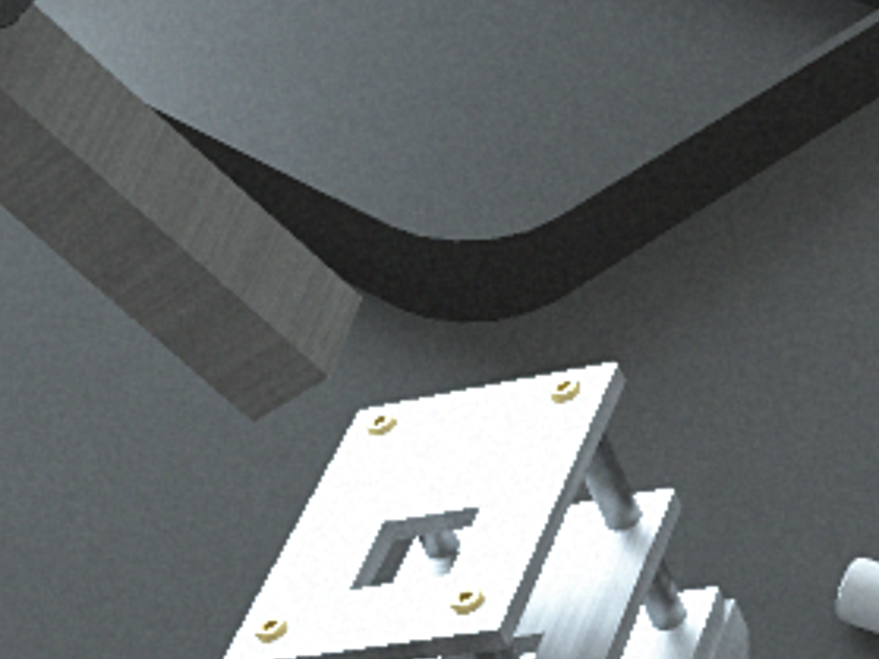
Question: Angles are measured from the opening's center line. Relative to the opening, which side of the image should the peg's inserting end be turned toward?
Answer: Left
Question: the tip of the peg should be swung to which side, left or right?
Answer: left
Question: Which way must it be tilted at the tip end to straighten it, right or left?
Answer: left
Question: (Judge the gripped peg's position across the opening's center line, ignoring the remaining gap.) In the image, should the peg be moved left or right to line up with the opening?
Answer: Right
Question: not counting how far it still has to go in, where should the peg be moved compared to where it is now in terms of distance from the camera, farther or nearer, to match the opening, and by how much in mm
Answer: farther, 1.8 mm
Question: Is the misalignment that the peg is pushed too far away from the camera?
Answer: No
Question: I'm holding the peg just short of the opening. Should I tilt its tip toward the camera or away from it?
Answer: Away from the camera.
